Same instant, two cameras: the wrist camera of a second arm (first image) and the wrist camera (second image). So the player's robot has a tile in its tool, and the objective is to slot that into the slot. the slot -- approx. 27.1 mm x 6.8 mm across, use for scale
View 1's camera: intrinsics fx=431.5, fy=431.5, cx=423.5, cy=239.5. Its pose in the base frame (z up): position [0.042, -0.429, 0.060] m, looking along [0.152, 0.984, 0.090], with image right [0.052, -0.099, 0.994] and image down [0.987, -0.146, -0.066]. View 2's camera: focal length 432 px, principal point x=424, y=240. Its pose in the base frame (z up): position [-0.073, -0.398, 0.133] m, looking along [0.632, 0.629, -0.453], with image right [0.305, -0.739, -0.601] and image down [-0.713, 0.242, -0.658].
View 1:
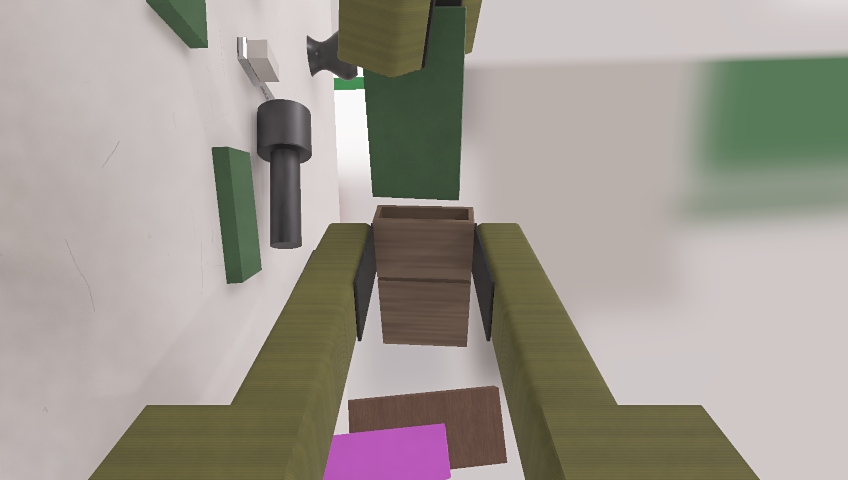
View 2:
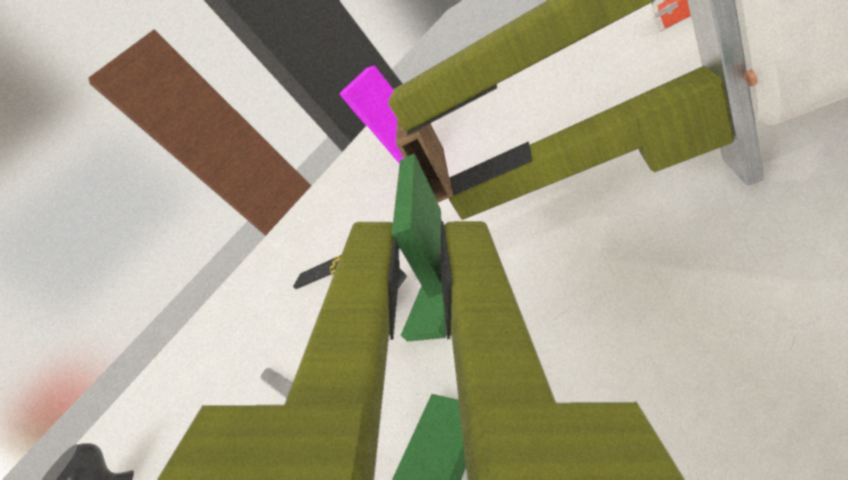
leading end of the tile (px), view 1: x=416, y=194
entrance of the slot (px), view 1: x=424, y=213
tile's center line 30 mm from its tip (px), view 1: x=414, y=94
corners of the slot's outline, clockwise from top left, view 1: x=381, y=206, x=468, y=208, x=468, y=220, x=378, y=217
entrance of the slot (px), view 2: x=425, y=171
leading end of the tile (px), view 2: x=421, y=185
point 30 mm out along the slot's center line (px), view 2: x=429, y=208
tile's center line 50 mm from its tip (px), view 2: x=420, y=263
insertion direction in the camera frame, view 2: [-0.04, -0.55, 0.83]
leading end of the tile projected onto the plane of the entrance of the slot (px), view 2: x=420, y=180
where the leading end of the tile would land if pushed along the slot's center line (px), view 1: x=416, y=207
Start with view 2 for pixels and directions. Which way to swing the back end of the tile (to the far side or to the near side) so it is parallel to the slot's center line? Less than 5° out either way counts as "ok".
ok
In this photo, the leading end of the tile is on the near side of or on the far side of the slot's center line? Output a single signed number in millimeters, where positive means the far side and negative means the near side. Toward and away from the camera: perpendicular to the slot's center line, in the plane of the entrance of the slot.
4
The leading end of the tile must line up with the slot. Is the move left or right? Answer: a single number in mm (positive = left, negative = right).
-2
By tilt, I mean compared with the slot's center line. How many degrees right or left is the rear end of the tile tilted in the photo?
2° left.
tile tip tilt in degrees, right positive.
2
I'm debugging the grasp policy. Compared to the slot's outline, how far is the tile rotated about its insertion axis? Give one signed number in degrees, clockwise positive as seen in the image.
3°
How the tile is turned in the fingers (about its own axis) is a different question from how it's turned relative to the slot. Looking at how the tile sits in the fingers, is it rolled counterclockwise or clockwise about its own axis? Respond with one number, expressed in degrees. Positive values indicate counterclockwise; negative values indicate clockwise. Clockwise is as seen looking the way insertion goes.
24
